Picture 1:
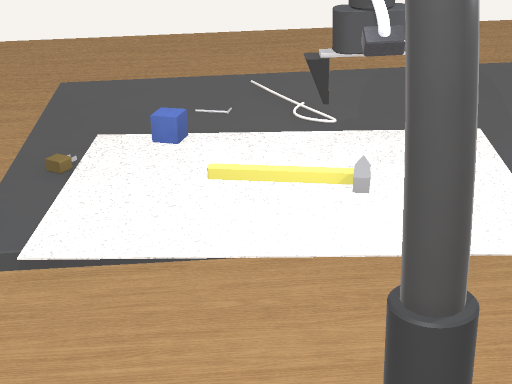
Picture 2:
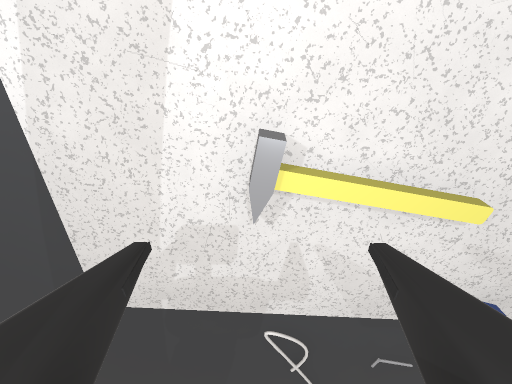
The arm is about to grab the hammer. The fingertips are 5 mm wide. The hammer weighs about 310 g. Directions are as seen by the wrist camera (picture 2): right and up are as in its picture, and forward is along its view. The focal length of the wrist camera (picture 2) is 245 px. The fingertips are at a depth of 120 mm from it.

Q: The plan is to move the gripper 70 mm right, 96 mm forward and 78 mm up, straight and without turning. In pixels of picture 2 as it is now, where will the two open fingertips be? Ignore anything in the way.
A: (276, 133) and (397, 133)

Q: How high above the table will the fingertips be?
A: -2 mm

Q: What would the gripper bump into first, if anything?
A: The hammer

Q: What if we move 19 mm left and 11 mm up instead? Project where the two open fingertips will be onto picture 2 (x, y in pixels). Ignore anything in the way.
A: (113, 222) and (330, 223)

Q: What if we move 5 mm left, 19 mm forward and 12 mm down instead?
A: (156, 258) and (344, 259)

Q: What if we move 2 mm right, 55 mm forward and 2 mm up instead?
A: (187, 226) and (336, 226)

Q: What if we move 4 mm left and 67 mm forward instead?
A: (183, 226) and (323, 226)

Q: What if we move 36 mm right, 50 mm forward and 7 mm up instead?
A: (233, 219) and (387, 220)

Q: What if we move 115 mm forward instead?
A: (202, 219) and (313, 219)
